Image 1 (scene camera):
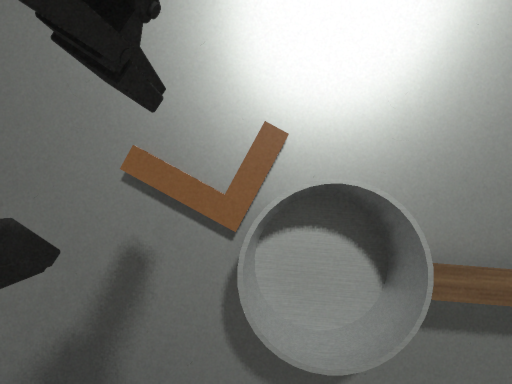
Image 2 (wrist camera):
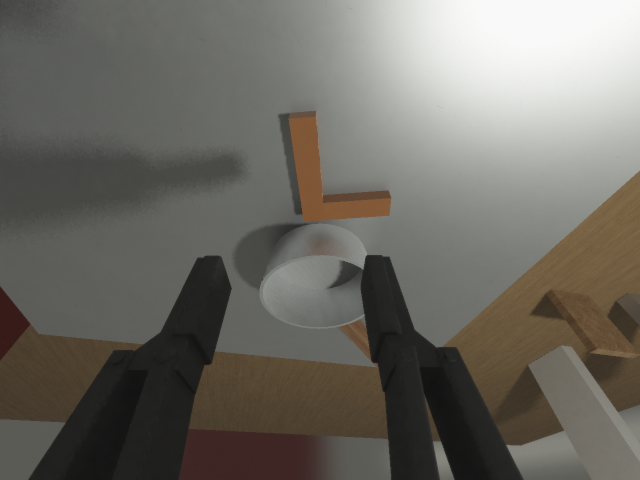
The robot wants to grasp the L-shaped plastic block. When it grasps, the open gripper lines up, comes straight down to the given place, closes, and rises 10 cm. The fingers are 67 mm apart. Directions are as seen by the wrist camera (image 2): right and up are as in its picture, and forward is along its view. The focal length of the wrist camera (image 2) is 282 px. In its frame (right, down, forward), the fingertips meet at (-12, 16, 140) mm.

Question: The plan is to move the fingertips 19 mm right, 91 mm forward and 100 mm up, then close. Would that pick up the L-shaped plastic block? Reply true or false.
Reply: true

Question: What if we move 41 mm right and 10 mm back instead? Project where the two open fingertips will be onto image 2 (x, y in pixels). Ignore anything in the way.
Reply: (308, 275) and (453, 274)

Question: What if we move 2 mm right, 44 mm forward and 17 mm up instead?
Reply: (252, 238) and (355, 238)
